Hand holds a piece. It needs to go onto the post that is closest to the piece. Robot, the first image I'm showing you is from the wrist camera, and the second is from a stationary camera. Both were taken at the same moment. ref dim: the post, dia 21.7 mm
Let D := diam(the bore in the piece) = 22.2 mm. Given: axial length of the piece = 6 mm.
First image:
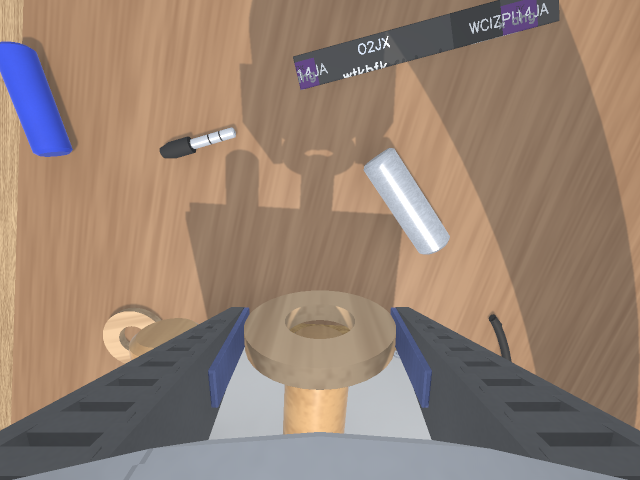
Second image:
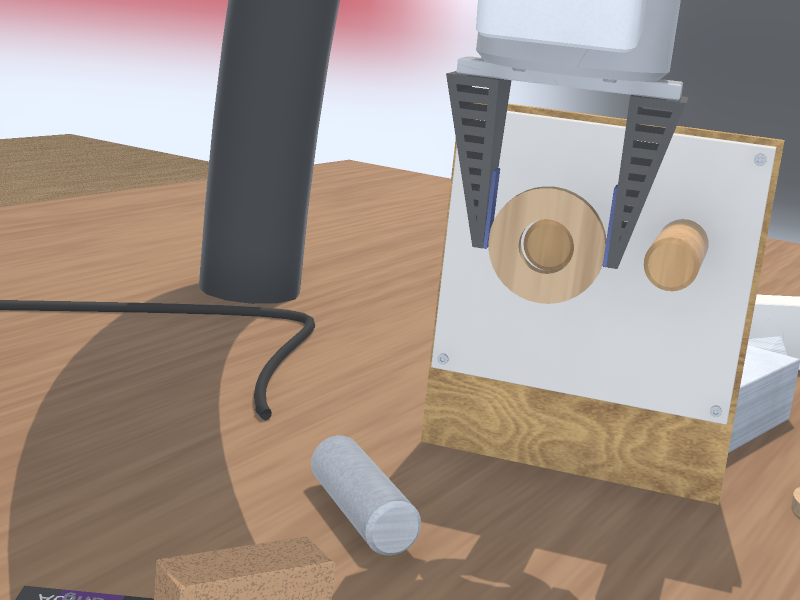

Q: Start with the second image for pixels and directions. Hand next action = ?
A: Swing the piece's rear end 3° to the left, pivoting on its leading end. Shift the piece 1 mm toward the bottom of the picture. Then slide it straight on.
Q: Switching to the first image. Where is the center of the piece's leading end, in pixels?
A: (319, 337)
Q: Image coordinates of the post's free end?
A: (319, 339)
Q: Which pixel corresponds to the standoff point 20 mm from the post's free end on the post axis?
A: (323, 282)
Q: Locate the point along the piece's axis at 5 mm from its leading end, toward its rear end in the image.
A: (319, 323)
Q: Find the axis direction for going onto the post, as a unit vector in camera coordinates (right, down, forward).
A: [-0.06, 0.97, 0.22]
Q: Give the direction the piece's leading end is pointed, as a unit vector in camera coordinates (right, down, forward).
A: [0.00, 0.98, 0.22]
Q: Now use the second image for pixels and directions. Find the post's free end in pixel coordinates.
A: (548, 245)
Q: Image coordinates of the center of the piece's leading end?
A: (548, 243)
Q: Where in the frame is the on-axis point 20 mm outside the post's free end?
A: (538, 254)
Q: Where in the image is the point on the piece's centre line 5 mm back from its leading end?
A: (546, 246)
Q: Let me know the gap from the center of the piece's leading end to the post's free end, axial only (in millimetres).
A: 2 mm
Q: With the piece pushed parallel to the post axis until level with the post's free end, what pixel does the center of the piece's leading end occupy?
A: (548, 243)
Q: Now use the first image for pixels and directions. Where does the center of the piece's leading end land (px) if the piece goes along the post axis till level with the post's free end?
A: (319, 341)
